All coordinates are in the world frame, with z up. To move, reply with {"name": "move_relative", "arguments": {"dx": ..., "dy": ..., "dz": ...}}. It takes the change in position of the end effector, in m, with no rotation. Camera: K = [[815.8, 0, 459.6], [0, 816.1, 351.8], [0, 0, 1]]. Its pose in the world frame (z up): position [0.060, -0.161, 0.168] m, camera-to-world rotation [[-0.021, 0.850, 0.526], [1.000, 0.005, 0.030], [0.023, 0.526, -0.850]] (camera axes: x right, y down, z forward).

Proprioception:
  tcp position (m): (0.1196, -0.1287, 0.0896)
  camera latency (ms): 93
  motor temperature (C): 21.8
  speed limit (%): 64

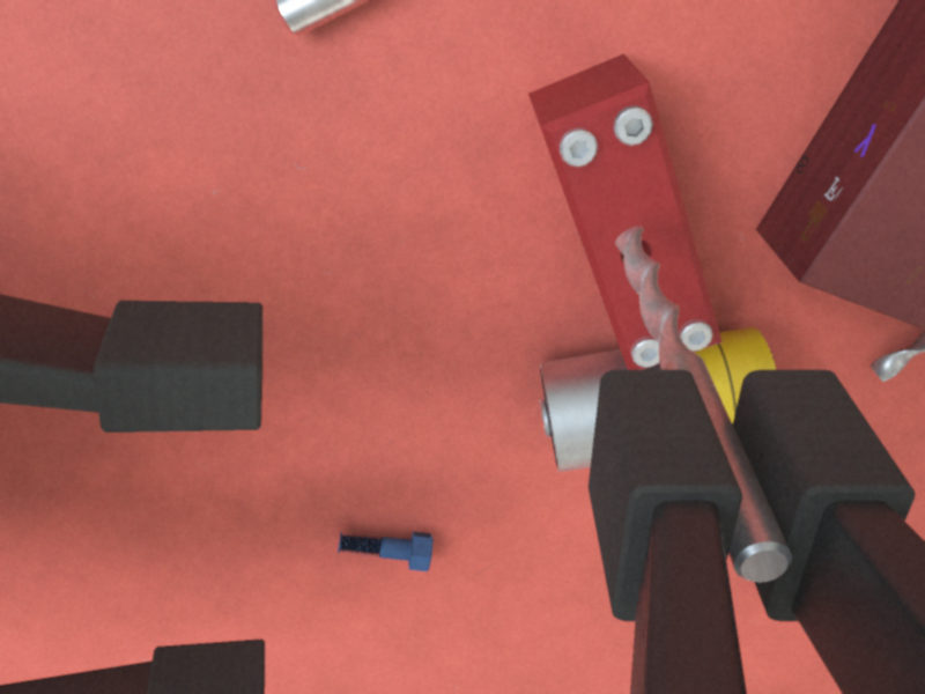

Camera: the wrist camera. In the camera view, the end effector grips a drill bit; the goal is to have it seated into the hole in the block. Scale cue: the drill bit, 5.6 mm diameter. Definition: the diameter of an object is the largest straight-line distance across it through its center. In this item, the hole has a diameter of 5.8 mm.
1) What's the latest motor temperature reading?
21.8 C
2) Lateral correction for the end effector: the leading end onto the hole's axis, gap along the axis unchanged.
{"name": "move_relative", "arguments": {"dx": 0.0087, "dy": 0.0048, "dz": 0.0000}}
